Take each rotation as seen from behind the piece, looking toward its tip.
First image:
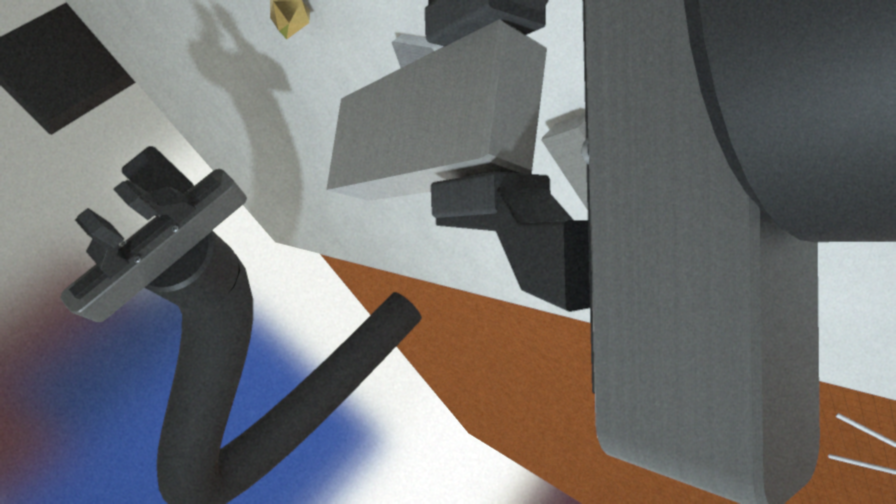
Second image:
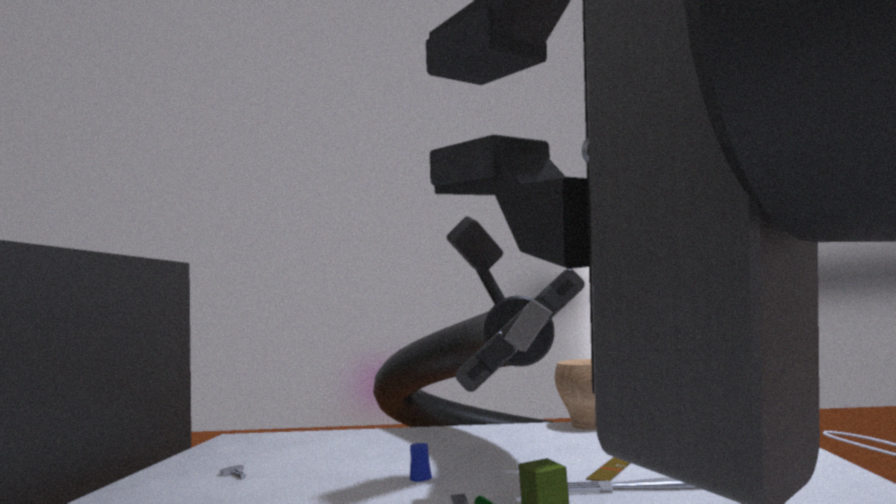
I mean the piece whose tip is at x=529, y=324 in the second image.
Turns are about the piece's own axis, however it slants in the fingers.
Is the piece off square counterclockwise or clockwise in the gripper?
Clockwise
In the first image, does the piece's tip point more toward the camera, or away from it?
Away
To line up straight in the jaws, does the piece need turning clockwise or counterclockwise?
Counterclockwise
